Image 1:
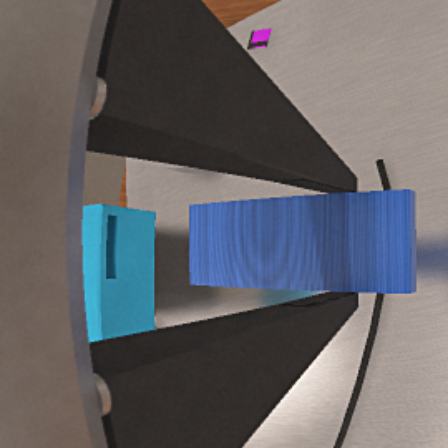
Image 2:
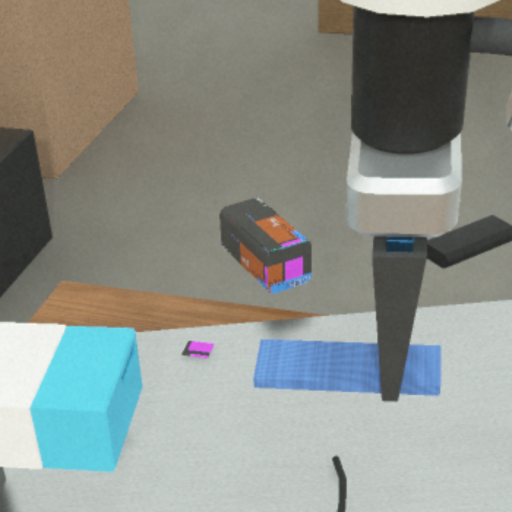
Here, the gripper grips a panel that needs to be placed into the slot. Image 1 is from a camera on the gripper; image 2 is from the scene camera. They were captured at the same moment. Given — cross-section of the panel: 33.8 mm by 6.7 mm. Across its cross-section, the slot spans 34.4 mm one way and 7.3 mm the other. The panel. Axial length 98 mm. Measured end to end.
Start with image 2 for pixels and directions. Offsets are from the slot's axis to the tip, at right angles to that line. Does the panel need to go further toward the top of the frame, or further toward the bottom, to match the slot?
Further toward the bottom
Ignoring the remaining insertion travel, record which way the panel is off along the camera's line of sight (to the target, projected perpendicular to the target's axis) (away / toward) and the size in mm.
Toward, 2 mm
